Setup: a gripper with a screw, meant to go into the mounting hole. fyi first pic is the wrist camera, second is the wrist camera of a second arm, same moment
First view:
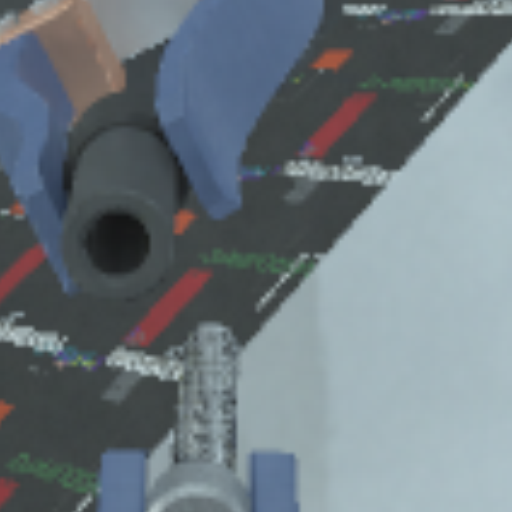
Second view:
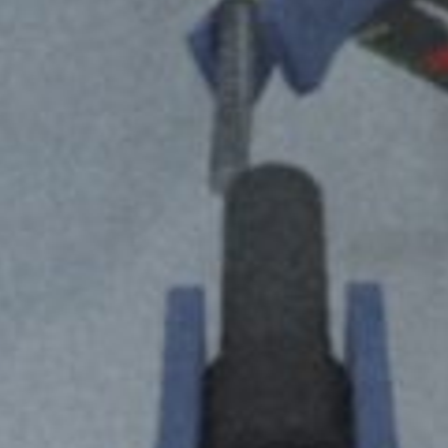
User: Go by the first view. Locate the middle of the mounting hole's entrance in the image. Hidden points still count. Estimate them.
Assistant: (117, 246)

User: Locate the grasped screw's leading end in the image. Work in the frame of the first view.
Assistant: (211, 349)

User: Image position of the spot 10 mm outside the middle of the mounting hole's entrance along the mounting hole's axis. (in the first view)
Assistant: (112, 282)

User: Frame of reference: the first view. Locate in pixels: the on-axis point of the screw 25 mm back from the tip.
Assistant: (202, 473)

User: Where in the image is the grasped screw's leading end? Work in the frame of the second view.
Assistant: (228, 185)

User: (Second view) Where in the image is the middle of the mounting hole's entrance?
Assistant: (273, 198)

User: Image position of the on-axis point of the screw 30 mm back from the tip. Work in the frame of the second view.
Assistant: (239, 23)

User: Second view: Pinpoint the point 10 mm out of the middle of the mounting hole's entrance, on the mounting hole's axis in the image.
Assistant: (272, 133)

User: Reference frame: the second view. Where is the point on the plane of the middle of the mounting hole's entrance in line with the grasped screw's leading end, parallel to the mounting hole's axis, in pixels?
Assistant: (226, 260)

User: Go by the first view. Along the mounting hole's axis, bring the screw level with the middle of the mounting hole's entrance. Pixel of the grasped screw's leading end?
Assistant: (210, 305)

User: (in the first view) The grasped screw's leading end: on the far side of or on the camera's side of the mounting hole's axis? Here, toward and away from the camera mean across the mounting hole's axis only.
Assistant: Far side
